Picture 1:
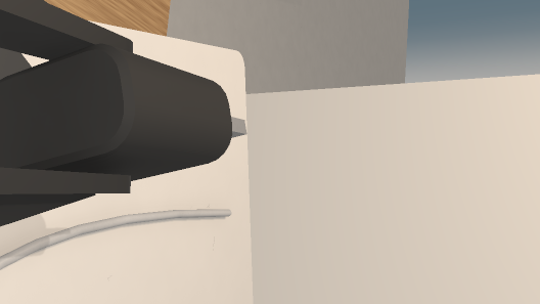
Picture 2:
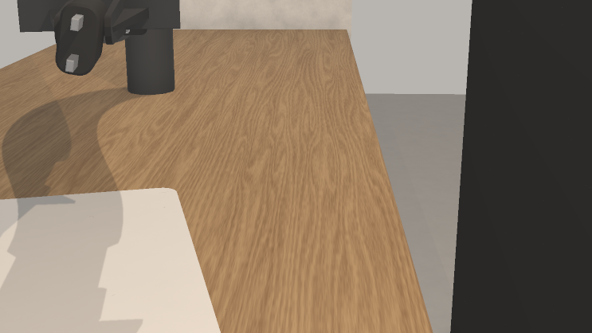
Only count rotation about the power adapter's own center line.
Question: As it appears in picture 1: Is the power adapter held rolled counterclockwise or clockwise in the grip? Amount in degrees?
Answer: Counterclockwise, 11°
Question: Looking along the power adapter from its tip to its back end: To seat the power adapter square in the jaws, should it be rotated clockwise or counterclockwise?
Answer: Counterclockwise
